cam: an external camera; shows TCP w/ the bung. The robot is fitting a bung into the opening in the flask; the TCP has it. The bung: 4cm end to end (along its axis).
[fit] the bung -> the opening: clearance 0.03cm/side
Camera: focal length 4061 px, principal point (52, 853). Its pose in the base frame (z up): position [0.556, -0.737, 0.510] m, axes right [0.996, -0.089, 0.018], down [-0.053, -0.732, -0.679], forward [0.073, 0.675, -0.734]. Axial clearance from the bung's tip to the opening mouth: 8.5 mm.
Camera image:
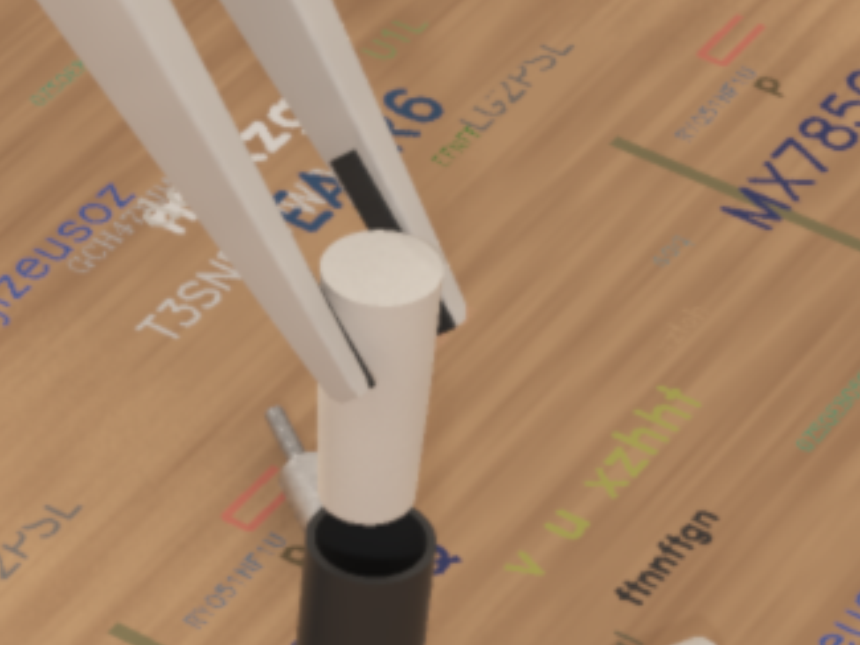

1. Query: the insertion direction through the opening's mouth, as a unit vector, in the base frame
[0.00, 0.00, -1.00]

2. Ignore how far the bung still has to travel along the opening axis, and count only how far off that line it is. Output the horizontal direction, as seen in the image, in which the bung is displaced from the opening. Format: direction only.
left

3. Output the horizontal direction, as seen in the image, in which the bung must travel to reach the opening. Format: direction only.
right

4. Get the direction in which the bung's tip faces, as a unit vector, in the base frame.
[0.02, -0.03, -1.00]

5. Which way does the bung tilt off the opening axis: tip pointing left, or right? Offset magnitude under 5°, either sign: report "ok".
ok

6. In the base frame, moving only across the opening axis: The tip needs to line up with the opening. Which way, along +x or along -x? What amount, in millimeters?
+x, 1.2 mm

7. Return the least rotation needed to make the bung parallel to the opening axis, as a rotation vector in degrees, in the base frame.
[2, 1, 0]

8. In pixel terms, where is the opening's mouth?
(371, 538)

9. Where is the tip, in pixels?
(366, 492)

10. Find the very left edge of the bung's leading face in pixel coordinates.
(318, 488)

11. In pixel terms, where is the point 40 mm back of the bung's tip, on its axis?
(381, 270)

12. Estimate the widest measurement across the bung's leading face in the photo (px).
97 px

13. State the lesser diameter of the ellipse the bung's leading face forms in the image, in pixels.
63 px

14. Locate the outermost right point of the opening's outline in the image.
(427, 544)

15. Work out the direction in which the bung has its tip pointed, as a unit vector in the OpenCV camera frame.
[0.00, 0.70, 0.72]

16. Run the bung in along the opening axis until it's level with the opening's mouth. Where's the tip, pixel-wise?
(362, 535)

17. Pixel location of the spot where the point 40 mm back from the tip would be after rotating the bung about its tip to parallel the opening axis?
(388, 275)
